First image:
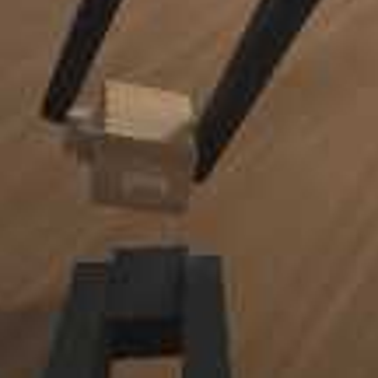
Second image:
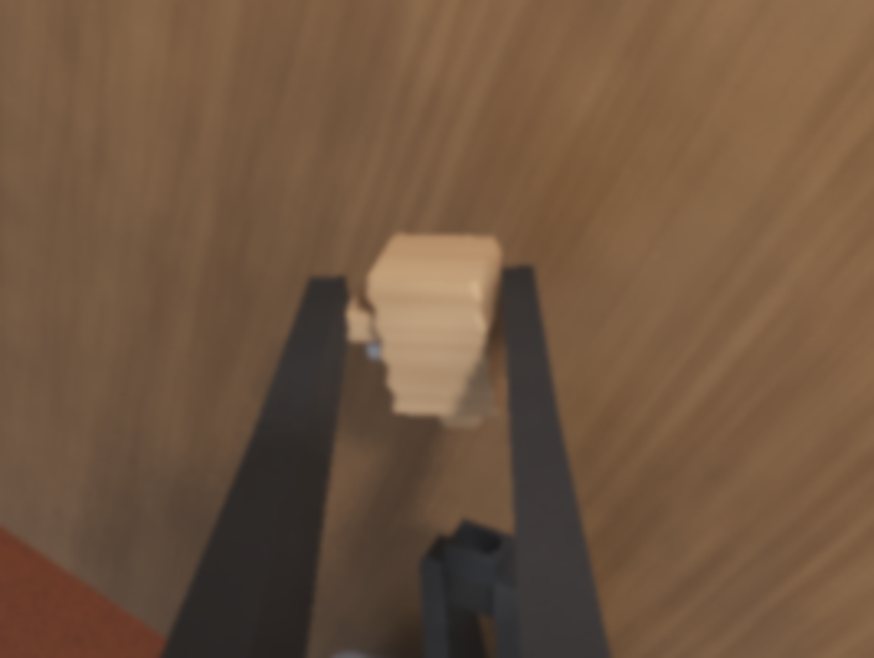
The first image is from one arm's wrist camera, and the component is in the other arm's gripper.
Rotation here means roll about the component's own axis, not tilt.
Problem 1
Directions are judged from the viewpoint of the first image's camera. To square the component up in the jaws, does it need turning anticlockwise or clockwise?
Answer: clockwise
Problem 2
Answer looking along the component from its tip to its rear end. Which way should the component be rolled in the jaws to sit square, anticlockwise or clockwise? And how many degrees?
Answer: clockwise, 14°
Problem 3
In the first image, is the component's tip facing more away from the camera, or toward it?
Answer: toward
